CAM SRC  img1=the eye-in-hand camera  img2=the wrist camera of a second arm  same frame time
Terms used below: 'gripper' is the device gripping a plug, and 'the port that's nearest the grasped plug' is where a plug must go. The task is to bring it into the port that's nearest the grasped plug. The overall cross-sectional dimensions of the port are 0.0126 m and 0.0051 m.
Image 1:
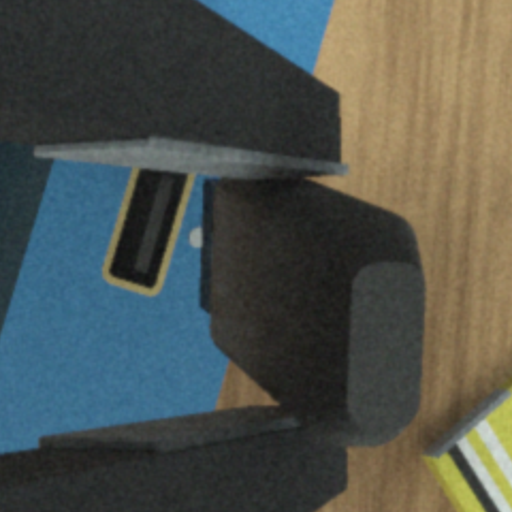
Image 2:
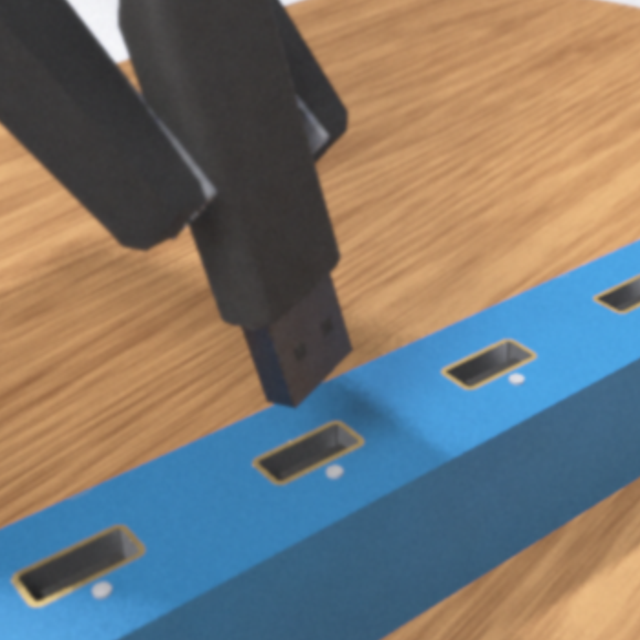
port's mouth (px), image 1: (149, 221)
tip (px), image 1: (224, 242)
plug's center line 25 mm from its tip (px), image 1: (289, 284)
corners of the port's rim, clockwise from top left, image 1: (144, 151), (190, 168), (154, 290), (107, 275)
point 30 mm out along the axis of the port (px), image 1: (279, 223)
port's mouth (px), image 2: (309, 452)
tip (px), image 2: (311, 376)
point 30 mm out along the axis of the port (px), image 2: (300, 240)
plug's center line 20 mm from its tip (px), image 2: (264, 227)
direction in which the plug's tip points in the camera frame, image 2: [0.23, 0.84, 0.50]
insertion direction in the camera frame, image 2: [0.00, 0.85, 0.52]
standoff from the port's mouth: 13.5 mm
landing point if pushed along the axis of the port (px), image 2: (314, 466)
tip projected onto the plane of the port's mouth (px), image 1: (170, 240)

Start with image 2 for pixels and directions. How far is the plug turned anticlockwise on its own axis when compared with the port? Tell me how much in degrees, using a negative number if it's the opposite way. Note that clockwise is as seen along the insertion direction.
18

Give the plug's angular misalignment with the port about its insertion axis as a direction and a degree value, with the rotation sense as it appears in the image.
anticlockwise 18 deg

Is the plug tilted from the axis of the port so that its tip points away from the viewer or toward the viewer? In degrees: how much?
2° toward

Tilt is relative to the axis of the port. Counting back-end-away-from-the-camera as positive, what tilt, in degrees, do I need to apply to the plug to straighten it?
-2 degrees

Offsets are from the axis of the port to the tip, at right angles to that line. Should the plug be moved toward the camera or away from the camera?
away from the camera

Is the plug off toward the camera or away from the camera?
toward the camera

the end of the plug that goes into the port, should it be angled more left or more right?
left

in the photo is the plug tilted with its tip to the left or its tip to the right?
right
